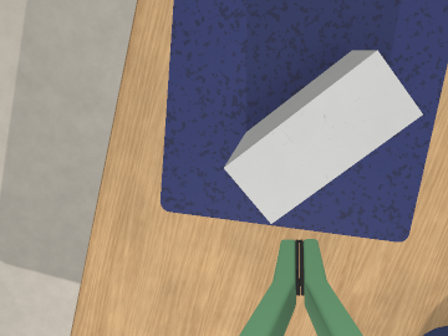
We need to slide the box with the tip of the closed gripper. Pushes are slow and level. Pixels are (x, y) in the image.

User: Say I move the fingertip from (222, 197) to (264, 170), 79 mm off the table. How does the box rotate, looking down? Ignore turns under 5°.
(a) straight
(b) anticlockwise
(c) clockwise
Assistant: a

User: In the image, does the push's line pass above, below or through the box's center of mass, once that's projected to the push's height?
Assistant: Through it

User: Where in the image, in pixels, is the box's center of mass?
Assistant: (317, 125)

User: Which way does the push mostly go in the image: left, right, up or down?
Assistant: right
